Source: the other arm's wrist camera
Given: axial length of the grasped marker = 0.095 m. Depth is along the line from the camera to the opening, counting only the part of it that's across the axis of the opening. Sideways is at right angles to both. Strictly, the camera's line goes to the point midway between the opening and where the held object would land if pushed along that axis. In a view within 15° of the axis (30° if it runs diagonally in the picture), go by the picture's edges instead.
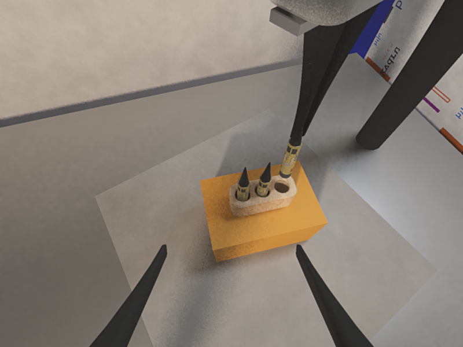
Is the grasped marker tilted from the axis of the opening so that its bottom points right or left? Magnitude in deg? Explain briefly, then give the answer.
Bottom at (284, 174)
50 mm back along its center line: (293, 148)
If it were straight, that would be at (294, 151)
The difference has a component of 1.7 px left
At about 0.93 px/mm, that's 1.7 / 0.93 = 1.8 mm
Its top leans asin(1.8 / 50) = 2° that way, so its bottom points right
Final answer: 2° right
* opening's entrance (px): (281, 185)
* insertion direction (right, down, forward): [0.00, 0.51, 0.86]
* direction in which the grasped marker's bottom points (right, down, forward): [0.01, 0.56, 0.83]
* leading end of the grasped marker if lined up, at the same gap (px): (285, 177)
